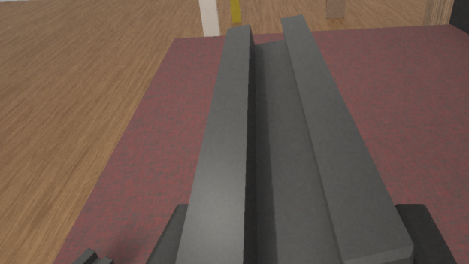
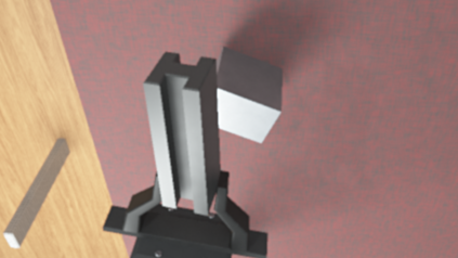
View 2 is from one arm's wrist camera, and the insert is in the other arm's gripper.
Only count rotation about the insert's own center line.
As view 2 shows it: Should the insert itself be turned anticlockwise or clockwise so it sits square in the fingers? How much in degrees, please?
anticlockwise, 9°
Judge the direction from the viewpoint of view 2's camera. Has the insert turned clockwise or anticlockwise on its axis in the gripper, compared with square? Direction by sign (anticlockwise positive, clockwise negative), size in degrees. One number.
-9
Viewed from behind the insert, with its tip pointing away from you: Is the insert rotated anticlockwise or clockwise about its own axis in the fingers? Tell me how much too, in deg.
anticlockwise, 9°
